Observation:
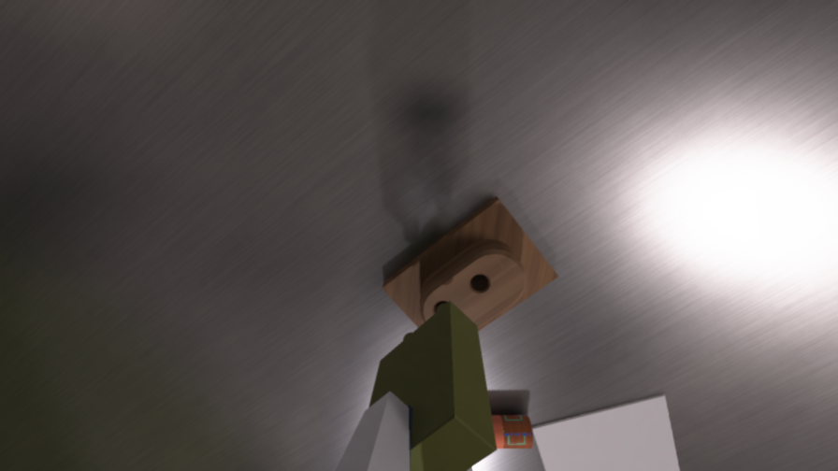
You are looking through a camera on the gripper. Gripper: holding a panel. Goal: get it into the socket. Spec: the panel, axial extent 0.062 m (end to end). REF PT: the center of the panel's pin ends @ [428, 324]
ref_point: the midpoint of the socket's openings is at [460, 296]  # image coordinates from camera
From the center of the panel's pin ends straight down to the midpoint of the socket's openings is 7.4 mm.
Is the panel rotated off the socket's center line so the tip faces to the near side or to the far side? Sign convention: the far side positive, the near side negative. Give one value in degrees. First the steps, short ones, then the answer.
If it were straight, the panel would be seen about 30° from end-on
It's seen about 32° from end-on
Its rear end leans 32 - 30 = 2° to the far side, so its tip points to the near side
=> -2
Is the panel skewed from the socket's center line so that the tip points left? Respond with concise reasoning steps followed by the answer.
Tip at [428, 324]
50 mm back along its center line: [421, 432]
If it were straight, that would be at [428, 428]
The difference has a component of 6.6 px left
At about 3.96 px/mm, that's 6.6 / 3.96 = 1.7 mm
Its rear end leans asin(1.7 / 50) = 2° that way, so its tip points right
=> no
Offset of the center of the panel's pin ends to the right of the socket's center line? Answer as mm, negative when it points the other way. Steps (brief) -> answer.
Tip at [428, 324], socket at [460, 296]
Gap along the axis ≈ 7.4 mm
Pushed straight in, it lands at [428, 314]
Its miss has a component of 33.7 px left
Scale that way ≈ 2.56 px/mm
Offset = 33.7 / 2.56 = 13.2 mm
=> -13.2
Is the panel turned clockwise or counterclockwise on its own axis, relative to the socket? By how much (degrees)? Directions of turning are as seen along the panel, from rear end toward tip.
counterclockwise, 6°
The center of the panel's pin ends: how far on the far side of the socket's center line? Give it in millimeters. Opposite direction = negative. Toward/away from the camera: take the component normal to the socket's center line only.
6.9
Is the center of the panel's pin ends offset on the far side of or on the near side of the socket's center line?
far side
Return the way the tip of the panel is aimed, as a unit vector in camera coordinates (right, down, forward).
[0.06, -0.32, 0.95]
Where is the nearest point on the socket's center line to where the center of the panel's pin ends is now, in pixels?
[462, 305]
